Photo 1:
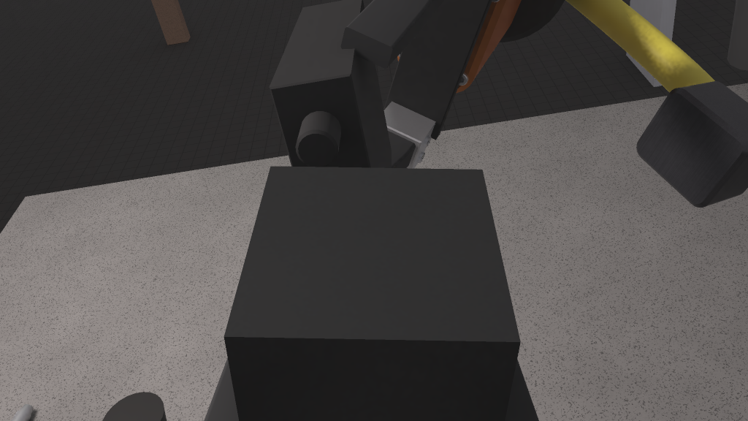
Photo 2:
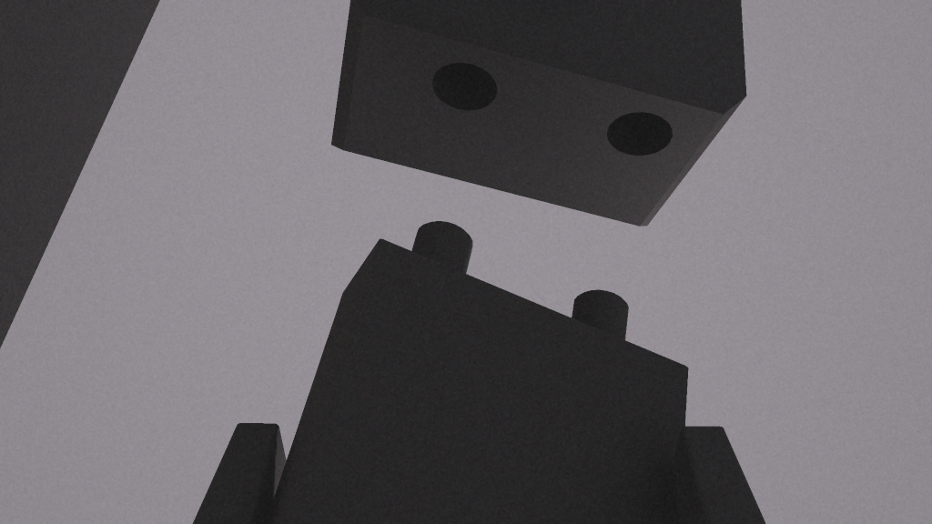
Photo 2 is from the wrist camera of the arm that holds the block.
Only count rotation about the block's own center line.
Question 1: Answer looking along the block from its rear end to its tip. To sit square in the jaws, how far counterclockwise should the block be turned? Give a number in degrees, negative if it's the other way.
25
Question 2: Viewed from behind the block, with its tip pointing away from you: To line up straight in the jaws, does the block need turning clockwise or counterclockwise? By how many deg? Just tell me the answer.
counterclockwise, 25 degrees
